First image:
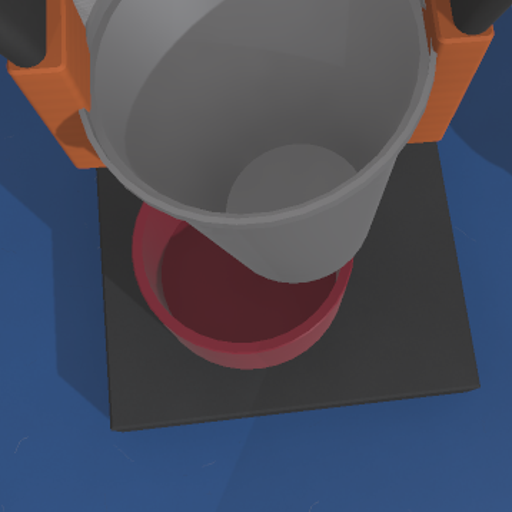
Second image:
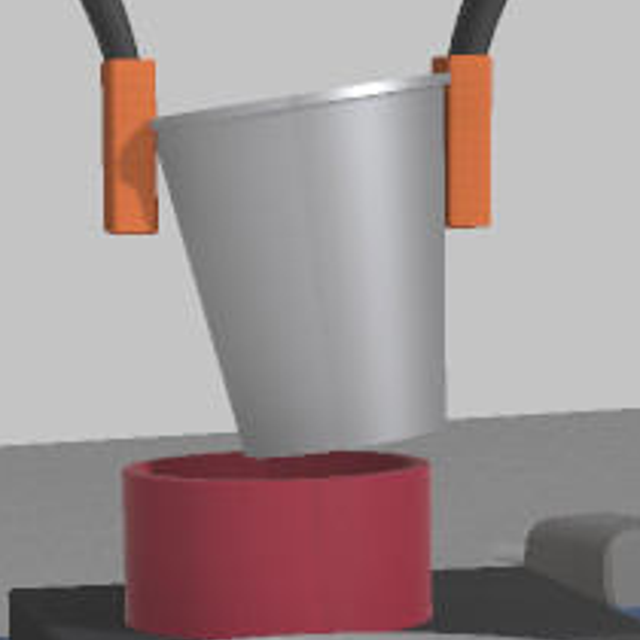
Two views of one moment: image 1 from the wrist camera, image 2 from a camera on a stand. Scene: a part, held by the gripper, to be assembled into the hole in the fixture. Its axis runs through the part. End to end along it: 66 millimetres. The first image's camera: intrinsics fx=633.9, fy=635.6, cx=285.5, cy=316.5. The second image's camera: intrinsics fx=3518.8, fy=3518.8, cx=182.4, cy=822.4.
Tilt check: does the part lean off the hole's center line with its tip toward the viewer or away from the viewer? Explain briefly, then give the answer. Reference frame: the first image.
Tip at [296, 210]
50 mm back along its center line: [265, 104]
If it were straight, that would be at [300, 108]
The difference has a component of 7.3 px away from the viewer
At about 4.97 px/mm, that's 7.3 / 4.97 = 1.5 mm
Its tail end leans asin(1.5 / 50) = 2° that way, so its tip points toward the viewer
Answer: toward
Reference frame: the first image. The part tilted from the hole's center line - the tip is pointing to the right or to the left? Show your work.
Tip at [296, 210]
50 mm back along its center line: [265, 104]
If it were straight, that would be at [300, 108]
The difference has a component of 34.5 px to the left
At about 5.45 px/mm, that's 34.5 / 5.45 = 6.3 mm
Its tail end leans asin(6.3 / 50) = 7° that way, so its tip points to the right
Answer: right
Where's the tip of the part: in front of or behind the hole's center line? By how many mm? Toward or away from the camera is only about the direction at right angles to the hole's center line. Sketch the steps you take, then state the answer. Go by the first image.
The first image: tip at [296, 210], hole at [242, 243]
The second image: tip at [345, 440], hole at [275, 464]
Let g be the gap along the axis, d the offset away from the first image's camera, and s the offset to the right in the first image
s ≈ 14.6 mm
In the first image it looks 5.4 mm out along the axis: 0.33 g + 0.94 d - 0.12 s = 5.4
In the second image it looks 4.5 mm out along the axis: 0.99 g + 0.1 d + 0.02 s = 4.5
Solving: g = 3.6 mm, d = 6.3 mm
Answer: 6.3 mm behind
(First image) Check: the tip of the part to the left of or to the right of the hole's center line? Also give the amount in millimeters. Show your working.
Tip at [296, 210], hole at [242, 243]
Gap along the axis ≈ 3.6 mm
Pushed straight in, it lands at [296, 215]
Its miss has a component of 55.3 px to the right
Scale that way ≈ 3.78 px/mm
Offset = 55.3 / 3.78 = 14.6 mm
Answer: 14.6 mm right
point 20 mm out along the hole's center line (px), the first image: [237, 215]
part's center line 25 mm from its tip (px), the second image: [326, 310]
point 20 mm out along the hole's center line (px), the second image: [274, 359]
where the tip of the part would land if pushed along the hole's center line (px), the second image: [345, 458]
